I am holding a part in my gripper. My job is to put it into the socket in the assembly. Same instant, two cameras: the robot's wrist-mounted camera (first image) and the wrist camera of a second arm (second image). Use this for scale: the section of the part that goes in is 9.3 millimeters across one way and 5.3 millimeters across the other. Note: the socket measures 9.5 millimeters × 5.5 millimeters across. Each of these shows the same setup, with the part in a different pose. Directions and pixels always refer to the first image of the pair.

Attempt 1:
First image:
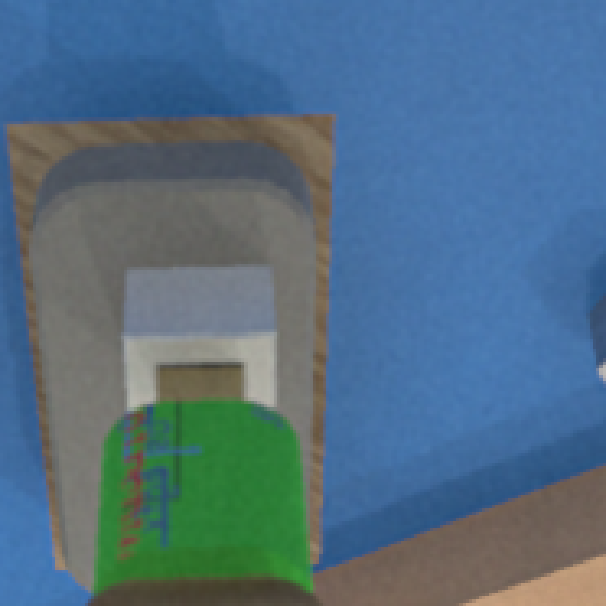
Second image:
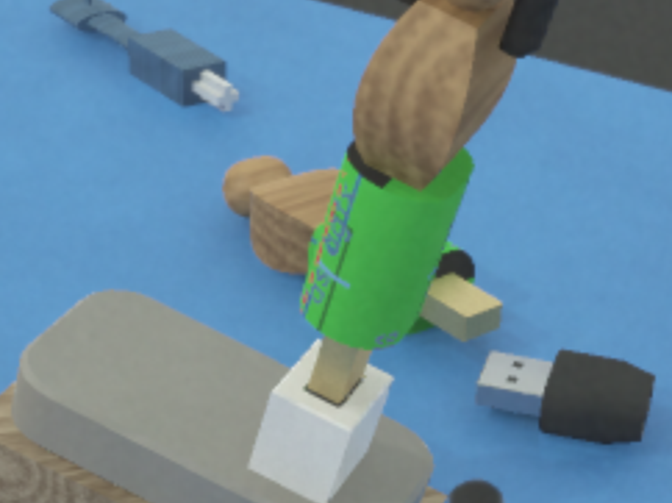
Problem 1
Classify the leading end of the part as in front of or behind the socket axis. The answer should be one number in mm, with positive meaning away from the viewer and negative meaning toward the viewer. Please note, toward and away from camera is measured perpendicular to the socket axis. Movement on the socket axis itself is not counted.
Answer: 0

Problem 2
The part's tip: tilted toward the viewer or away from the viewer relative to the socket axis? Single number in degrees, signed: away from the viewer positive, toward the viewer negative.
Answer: 0

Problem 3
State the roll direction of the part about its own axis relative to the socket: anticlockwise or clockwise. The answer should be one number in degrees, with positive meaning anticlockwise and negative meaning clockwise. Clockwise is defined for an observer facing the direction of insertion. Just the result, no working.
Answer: 0

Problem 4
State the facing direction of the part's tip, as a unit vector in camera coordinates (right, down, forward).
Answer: [0.00, -0.71, 0.71]

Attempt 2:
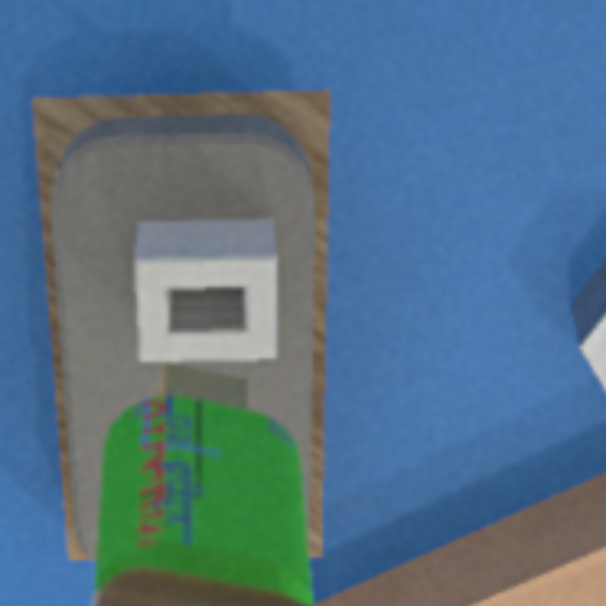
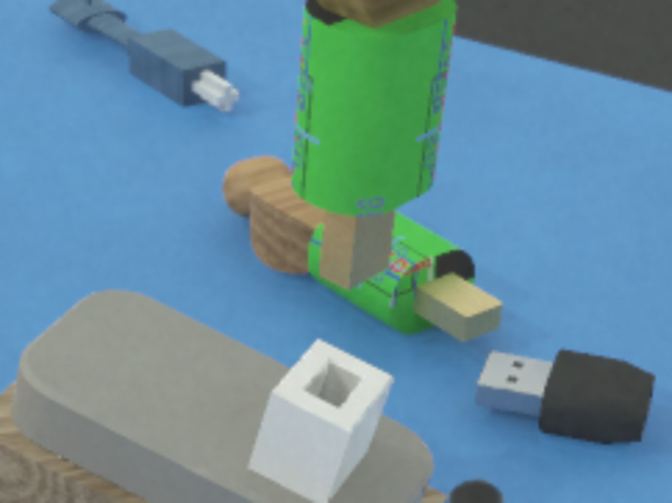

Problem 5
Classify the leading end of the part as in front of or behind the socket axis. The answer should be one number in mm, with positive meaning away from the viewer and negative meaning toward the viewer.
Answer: 3

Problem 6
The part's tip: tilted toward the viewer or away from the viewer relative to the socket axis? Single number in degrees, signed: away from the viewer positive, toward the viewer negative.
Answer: -11

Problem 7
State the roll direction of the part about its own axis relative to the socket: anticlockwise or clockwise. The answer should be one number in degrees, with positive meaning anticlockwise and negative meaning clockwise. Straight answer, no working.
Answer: -15

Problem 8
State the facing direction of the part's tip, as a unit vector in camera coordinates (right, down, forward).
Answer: [0.00, -0.71, 0.71]

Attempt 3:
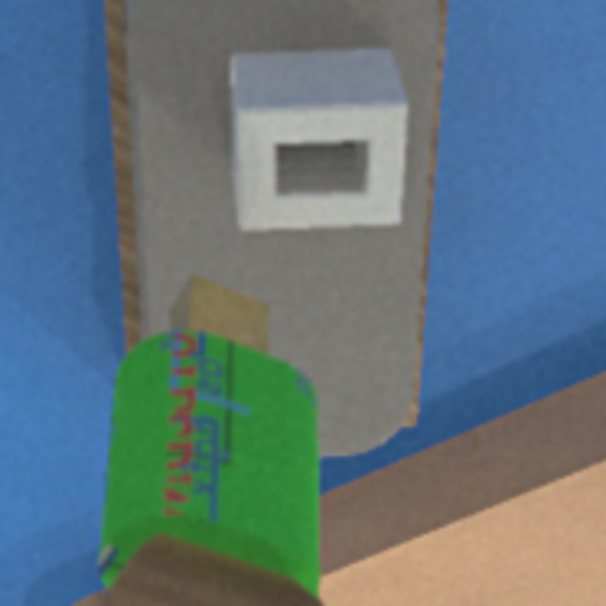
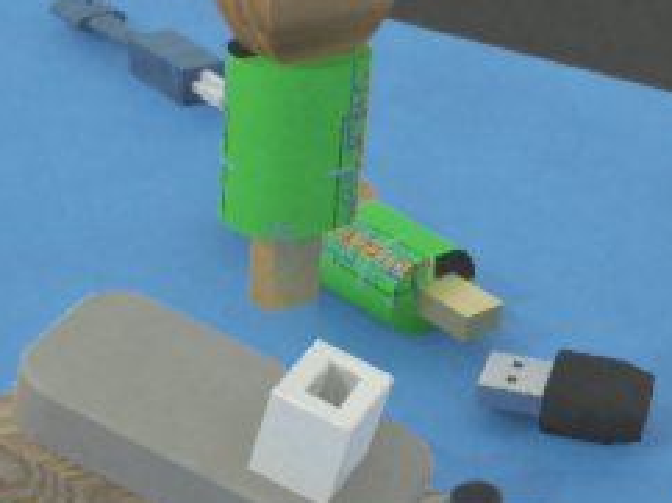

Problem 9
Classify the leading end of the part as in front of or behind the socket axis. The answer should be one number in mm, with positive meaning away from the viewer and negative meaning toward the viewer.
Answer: 13

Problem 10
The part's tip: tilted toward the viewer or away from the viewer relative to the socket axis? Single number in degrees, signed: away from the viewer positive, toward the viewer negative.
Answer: -13

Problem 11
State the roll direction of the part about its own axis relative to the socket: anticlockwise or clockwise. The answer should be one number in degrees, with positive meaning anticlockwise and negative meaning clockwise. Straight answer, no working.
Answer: -27

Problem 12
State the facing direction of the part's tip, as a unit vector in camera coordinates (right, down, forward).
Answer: [0.03, -0.83, 0.56]

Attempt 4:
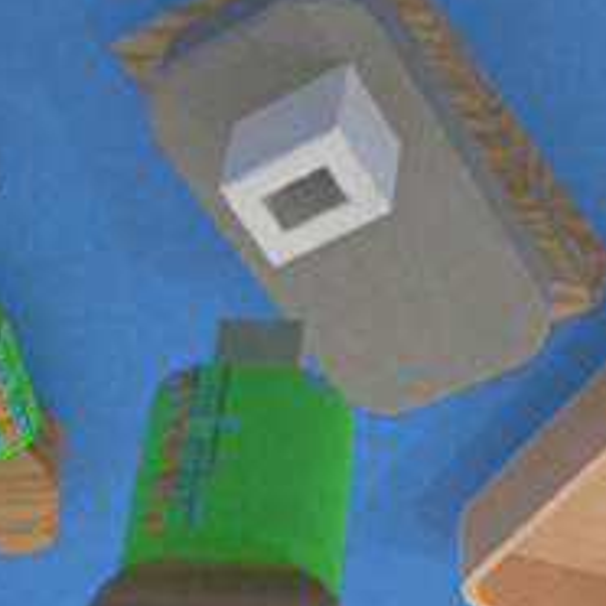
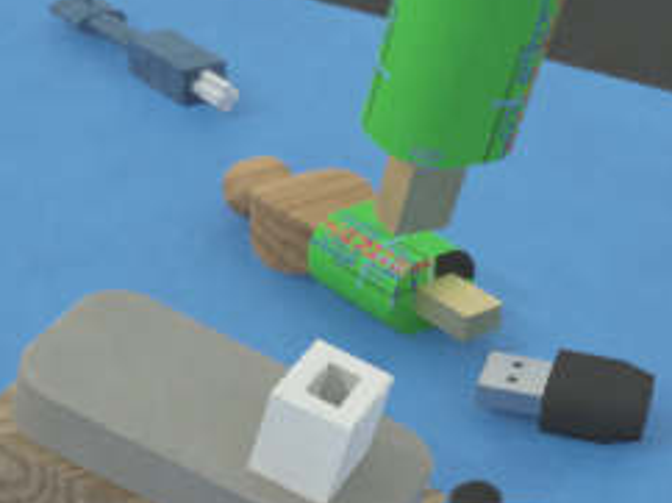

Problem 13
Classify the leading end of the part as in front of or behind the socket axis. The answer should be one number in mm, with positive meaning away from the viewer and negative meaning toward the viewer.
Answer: -2

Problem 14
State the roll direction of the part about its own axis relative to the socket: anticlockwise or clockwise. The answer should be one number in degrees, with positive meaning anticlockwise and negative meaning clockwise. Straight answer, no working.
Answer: -33

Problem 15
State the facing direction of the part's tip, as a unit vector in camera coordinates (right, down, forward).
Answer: [0.12, -0.78, 0.62]

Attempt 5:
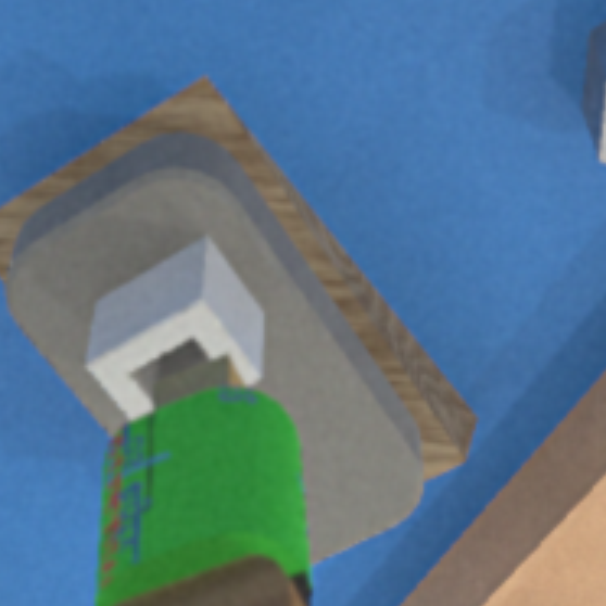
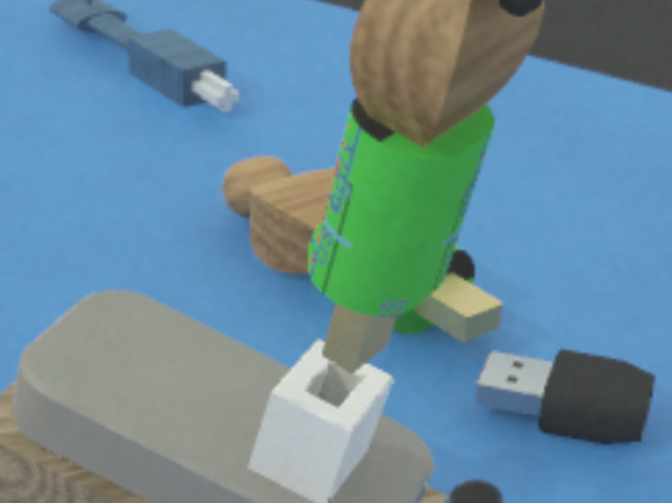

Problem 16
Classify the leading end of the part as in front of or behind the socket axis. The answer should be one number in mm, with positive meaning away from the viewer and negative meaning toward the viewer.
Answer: -6

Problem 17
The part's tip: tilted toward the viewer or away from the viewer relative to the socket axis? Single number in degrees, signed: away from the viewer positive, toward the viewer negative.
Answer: 0

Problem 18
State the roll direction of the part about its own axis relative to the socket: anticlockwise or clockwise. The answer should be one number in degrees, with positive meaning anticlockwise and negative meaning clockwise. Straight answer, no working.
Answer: -9

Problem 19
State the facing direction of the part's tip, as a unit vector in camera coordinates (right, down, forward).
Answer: [0.00, -0.71, 0.71]
